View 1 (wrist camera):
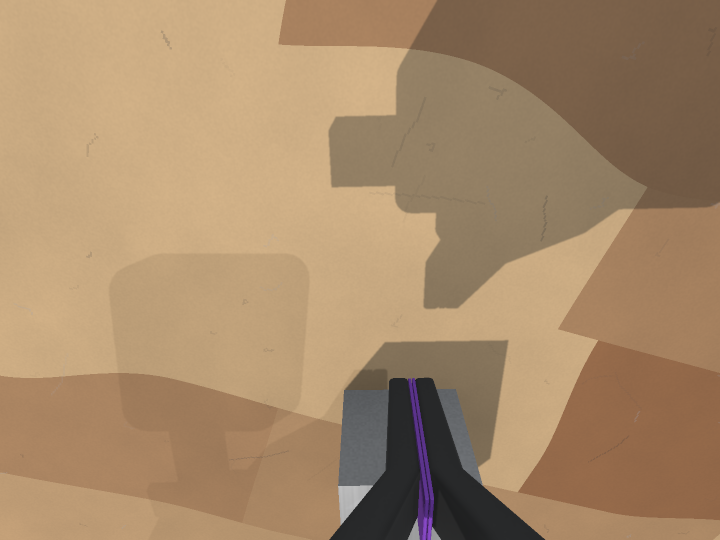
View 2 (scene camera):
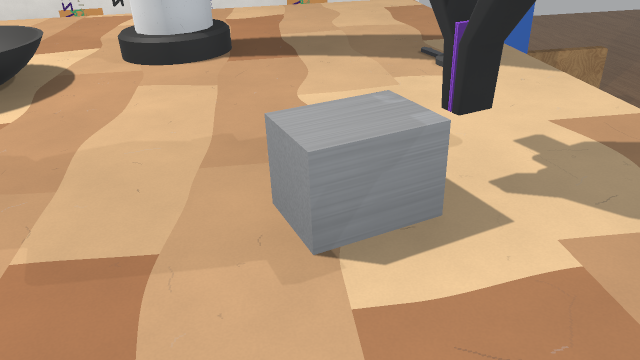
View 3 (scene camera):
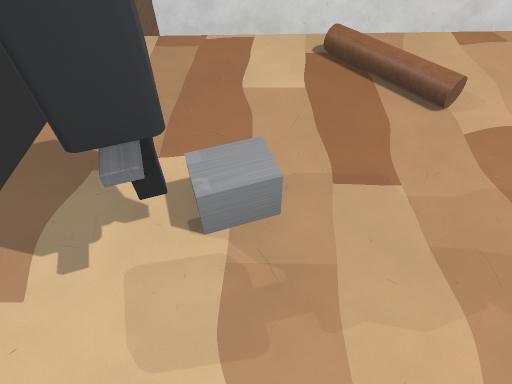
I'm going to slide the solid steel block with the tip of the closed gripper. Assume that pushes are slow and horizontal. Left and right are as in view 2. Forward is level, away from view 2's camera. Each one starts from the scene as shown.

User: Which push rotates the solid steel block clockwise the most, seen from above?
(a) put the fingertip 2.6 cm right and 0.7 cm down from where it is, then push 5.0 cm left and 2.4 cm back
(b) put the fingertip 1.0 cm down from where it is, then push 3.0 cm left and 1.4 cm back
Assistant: (a)
